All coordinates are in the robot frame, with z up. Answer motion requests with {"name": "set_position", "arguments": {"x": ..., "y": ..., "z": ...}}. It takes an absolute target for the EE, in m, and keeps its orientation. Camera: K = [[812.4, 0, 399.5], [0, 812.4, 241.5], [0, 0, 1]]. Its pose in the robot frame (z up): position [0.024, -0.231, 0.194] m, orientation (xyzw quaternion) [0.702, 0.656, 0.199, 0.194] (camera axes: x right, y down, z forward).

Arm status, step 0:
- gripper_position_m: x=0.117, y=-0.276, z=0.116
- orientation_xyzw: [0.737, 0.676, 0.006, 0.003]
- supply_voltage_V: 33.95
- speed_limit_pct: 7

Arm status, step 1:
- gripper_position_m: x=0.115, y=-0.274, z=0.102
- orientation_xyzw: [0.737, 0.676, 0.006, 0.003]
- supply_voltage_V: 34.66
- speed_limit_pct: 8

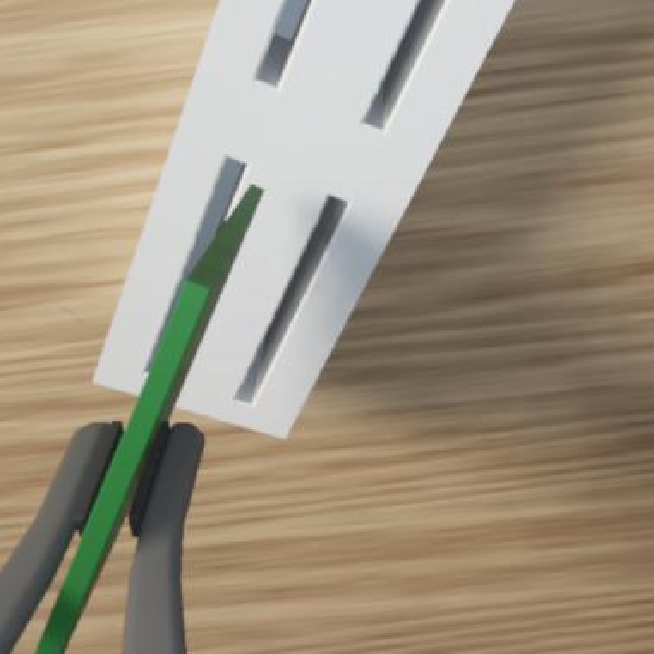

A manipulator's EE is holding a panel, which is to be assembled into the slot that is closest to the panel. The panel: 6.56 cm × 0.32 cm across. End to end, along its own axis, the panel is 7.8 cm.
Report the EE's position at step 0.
x=0.117, y=-0.276, z=0.116
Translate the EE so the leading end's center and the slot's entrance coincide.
{"name": "set_position", "arguments": {"x": 0.115, "y": -0.280, "z": 0.084}}
